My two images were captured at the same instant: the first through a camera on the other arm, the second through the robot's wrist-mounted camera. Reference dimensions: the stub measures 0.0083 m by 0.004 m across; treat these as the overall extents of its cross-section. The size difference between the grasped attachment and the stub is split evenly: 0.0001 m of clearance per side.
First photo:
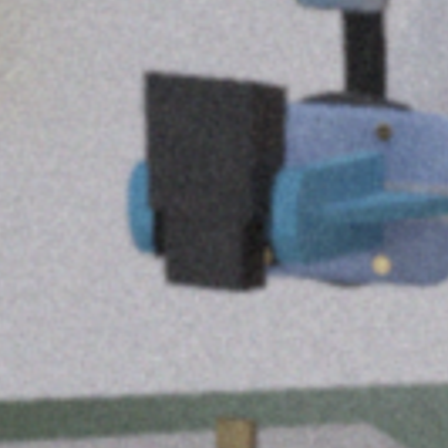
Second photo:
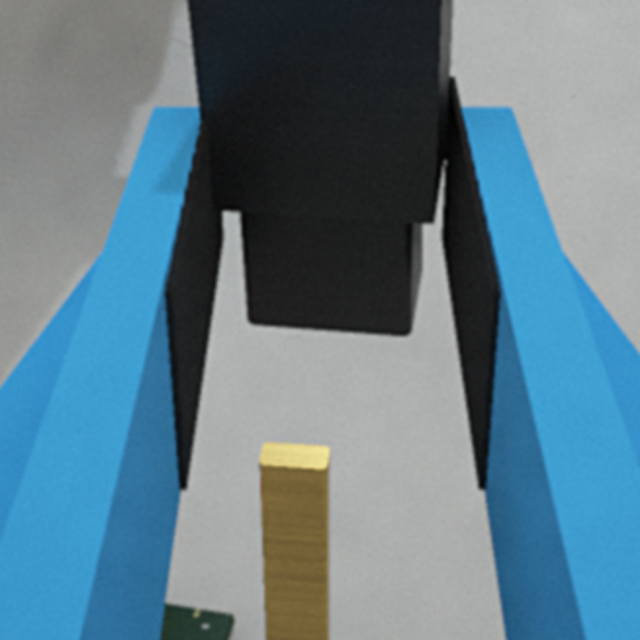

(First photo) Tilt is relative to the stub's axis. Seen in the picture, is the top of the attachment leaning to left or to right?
right

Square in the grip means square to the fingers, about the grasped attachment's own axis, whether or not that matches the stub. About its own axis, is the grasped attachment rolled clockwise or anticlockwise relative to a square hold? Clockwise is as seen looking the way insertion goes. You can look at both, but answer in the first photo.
Clockwise

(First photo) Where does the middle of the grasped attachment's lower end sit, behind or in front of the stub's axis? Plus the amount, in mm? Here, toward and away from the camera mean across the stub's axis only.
Behind, 7 mm

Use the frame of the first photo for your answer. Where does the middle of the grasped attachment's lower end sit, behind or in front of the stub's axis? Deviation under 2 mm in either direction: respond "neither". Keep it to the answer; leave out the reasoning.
Behind
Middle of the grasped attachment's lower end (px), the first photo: (216,286)
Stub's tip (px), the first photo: (236,418)
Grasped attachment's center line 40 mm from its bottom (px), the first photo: (217,86)
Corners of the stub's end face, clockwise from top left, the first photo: (213,419), (221,415), (258,418), (251,422)
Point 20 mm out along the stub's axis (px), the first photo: (234,325)
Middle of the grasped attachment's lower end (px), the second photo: (337,296)
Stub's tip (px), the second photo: (294,455)
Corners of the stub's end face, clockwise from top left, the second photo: (263,441), (330,446), (326,469), (258,464)
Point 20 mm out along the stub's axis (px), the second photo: (292,320)
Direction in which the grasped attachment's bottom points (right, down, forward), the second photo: [0.03, 0.88, 0.47]
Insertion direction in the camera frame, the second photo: [0.00, 0.89, 0.46]
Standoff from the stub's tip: 27 mm
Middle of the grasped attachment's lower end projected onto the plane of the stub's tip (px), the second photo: (336,486)
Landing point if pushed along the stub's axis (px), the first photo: (219,412)

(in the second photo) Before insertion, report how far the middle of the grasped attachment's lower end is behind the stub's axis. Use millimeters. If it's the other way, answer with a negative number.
-5

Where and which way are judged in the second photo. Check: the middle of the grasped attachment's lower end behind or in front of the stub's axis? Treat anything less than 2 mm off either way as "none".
In front
